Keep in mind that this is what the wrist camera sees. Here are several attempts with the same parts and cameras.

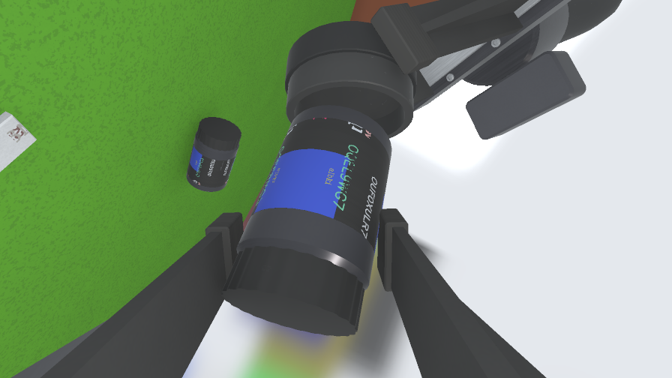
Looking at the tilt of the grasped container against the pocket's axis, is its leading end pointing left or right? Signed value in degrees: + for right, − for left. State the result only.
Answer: 10
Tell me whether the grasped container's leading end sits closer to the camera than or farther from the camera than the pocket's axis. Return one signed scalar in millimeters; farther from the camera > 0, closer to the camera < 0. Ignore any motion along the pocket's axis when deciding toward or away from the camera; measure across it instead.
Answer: 4.2
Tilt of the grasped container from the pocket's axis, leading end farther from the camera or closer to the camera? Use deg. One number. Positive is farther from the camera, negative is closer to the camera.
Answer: 18

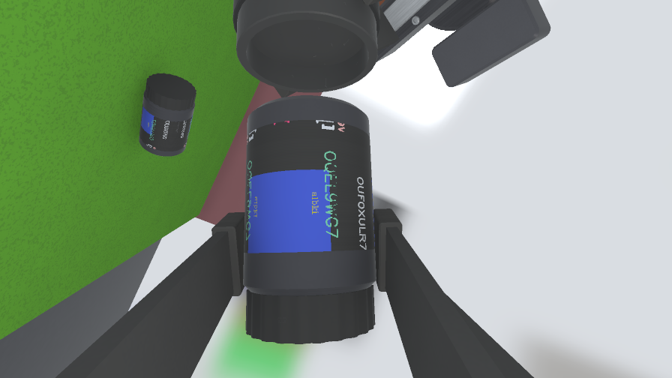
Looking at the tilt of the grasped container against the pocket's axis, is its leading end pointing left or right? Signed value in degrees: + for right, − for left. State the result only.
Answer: 0
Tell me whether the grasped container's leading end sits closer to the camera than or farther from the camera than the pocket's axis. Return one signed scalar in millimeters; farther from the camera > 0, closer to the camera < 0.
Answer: 0.0
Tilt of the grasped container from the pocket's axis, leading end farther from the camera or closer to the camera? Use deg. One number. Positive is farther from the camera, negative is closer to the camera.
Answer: 0

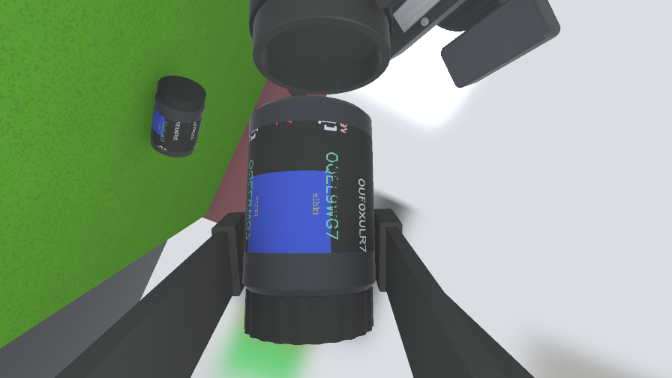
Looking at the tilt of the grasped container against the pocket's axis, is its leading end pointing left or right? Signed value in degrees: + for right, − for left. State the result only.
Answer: 1
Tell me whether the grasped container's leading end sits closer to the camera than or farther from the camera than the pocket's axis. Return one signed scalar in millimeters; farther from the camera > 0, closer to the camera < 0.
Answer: -2.7
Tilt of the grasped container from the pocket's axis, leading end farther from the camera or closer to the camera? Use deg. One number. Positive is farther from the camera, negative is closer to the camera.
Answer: -1

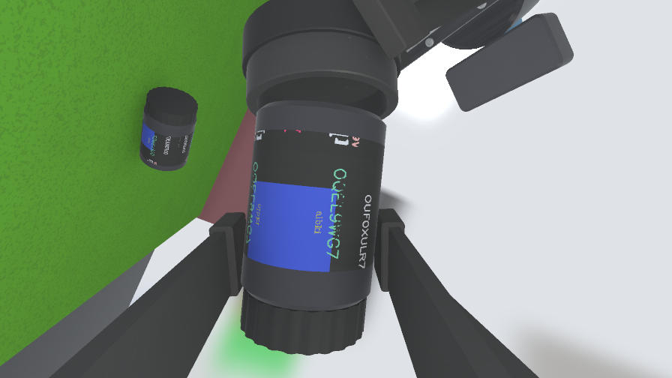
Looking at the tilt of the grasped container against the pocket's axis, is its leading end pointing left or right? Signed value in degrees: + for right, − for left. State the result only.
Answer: 7
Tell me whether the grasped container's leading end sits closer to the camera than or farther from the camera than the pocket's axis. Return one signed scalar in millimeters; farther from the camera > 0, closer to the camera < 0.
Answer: -3.3
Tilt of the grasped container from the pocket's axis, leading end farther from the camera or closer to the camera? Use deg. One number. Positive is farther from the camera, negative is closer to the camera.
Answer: -10

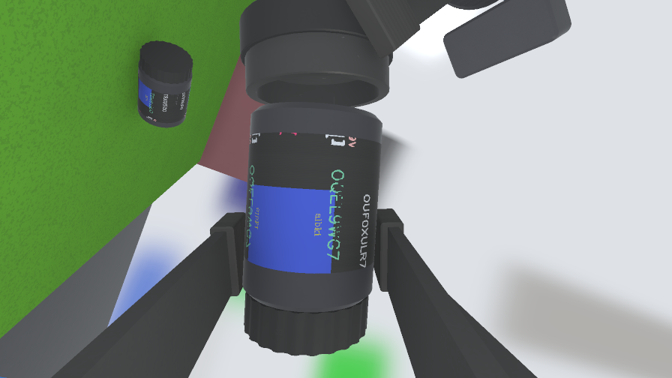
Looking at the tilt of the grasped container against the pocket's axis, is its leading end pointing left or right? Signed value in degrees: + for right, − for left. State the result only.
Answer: 5
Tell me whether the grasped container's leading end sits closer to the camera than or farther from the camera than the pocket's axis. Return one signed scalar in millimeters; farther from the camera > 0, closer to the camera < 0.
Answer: -12.1
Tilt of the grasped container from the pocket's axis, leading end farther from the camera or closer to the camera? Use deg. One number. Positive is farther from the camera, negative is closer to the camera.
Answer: -1

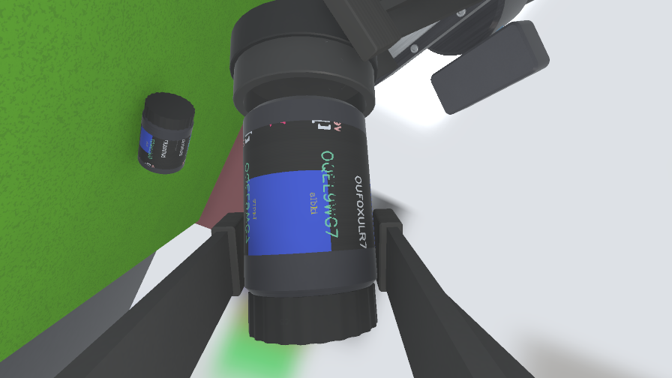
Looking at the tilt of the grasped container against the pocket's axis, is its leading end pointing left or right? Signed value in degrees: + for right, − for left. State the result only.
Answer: -2
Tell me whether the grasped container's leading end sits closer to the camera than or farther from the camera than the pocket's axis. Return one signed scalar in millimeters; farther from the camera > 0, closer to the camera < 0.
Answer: -3.1
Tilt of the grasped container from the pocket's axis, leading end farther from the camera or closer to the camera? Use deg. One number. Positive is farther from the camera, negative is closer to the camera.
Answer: 0

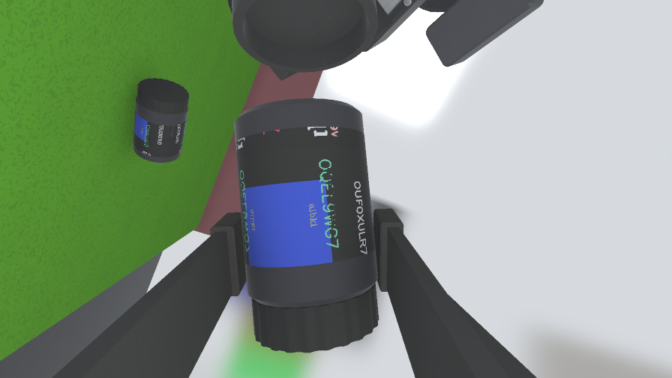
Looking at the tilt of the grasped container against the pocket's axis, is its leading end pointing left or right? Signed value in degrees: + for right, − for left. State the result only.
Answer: 0
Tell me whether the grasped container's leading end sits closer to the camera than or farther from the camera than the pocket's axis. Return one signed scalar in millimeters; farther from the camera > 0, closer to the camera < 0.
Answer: -0.2
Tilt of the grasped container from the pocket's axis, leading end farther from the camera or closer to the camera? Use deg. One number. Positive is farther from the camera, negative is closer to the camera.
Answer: -9
